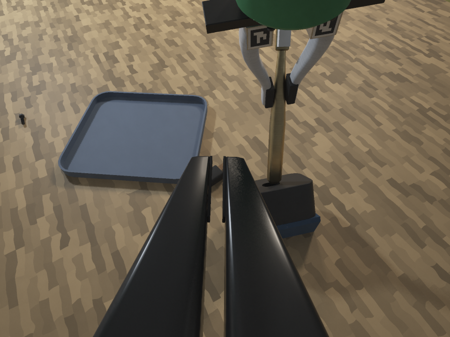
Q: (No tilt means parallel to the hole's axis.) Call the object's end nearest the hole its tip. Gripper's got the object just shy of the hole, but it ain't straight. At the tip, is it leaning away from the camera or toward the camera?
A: Away
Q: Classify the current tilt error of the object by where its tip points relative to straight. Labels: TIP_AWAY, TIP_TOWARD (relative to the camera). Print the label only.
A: TIP_AWAY
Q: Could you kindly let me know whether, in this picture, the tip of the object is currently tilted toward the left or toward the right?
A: The tip is tilted toward the left.
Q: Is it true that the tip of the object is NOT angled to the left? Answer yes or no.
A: no
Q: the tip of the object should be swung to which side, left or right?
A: right
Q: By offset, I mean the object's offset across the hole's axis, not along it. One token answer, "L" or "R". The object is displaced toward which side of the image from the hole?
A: R
